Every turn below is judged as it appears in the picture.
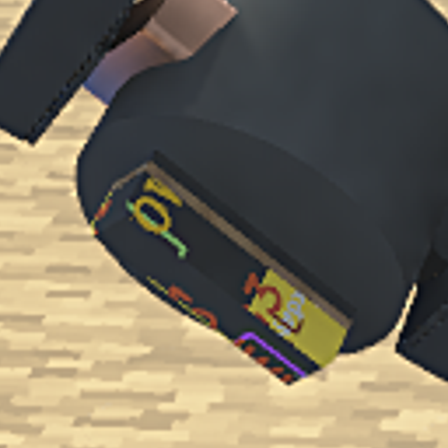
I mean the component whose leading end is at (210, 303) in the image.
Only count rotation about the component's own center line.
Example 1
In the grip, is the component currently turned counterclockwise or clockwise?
clockwise
